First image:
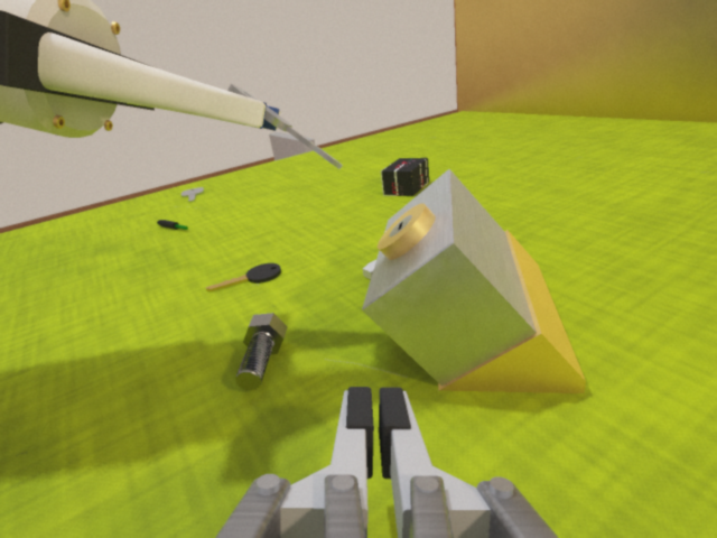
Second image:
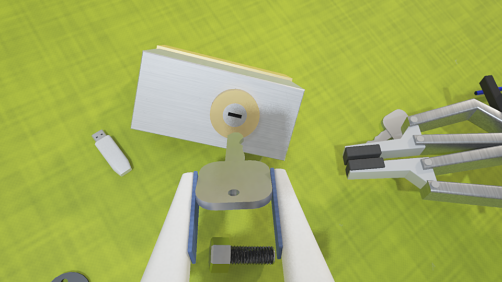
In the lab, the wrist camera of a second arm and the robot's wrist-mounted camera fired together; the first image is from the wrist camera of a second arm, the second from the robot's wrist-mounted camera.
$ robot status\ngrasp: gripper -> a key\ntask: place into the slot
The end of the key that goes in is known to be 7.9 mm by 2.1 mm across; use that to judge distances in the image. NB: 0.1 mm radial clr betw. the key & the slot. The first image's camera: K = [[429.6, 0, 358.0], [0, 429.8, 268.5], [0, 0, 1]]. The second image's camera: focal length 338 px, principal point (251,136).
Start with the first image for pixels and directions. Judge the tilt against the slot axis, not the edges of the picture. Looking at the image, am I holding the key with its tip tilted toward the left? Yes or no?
No
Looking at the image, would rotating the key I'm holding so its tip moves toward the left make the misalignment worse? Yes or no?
No
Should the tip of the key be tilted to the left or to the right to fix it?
The tip should be tilted to the left.
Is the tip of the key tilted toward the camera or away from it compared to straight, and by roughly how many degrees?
Toward the camera, 4°
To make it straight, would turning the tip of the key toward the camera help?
No
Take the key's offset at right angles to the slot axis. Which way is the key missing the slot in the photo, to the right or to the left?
It's missing it to the left.
